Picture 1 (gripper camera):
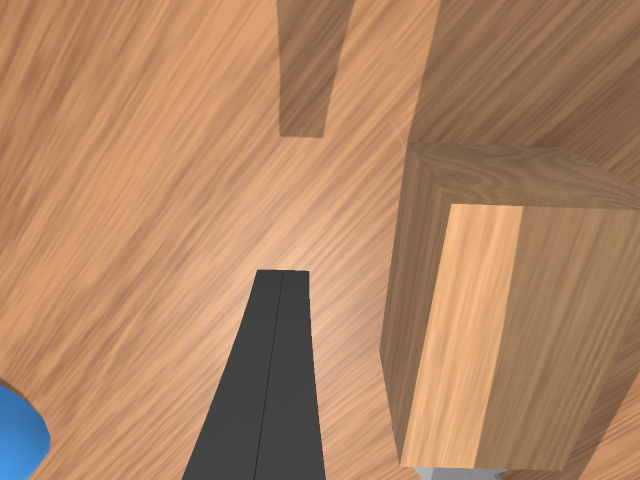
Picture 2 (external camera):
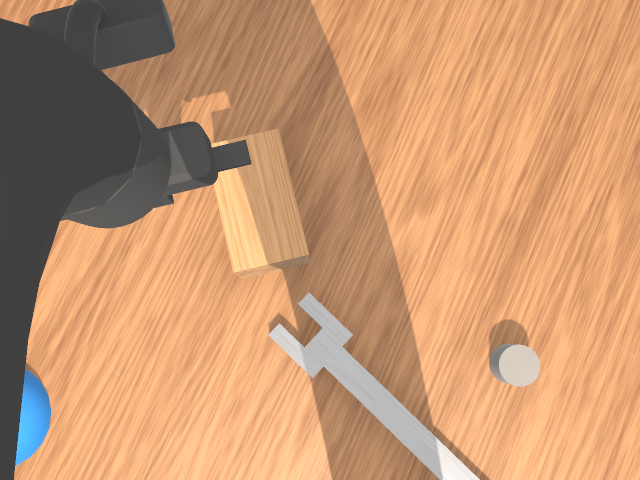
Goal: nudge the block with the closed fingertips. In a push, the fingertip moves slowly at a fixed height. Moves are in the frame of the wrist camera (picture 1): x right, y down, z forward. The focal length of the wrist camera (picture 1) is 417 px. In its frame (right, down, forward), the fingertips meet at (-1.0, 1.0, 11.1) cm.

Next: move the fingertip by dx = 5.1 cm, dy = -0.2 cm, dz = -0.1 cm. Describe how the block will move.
It slides, and turns clockwise by about 20° (seen from above).

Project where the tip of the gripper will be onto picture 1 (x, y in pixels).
(476, 272)

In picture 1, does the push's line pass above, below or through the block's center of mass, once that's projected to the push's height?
Above it

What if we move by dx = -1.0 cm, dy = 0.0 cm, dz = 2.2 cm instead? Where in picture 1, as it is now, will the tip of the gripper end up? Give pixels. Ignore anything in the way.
(259, 271)
